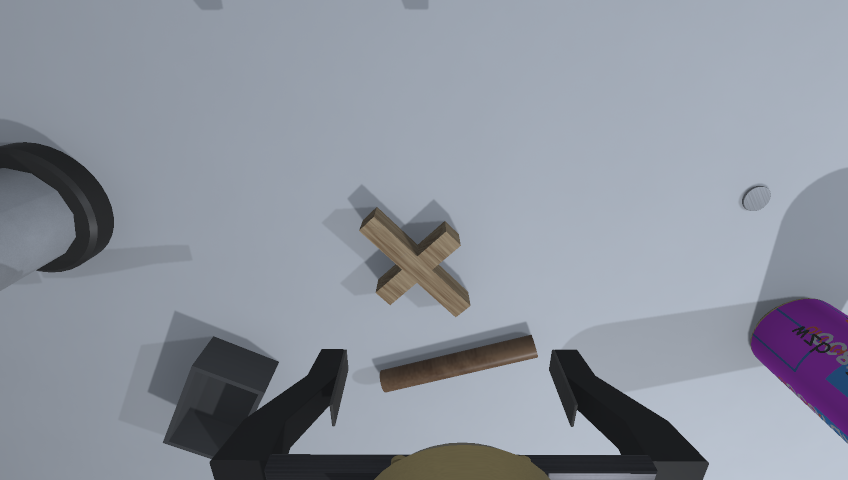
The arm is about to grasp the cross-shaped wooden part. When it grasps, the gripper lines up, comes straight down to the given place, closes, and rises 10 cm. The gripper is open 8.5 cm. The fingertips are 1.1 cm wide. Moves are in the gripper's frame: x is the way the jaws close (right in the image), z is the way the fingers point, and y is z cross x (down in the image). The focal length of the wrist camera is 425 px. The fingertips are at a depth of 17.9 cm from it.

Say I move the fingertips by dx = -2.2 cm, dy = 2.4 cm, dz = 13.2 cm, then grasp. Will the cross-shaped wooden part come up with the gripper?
Yes

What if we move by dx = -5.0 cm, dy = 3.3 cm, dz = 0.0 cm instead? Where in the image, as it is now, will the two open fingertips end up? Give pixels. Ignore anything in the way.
(242, 416) and (430, 417)

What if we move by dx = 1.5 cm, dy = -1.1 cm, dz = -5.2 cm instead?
(367, 446) and (653, 447)

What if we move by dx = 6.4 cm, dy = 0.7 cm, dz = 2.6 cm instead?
(491, 334) and (667, 335)

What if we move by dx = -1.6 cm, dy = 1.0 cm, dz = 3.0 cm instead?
(328, 333) and (499, 334)
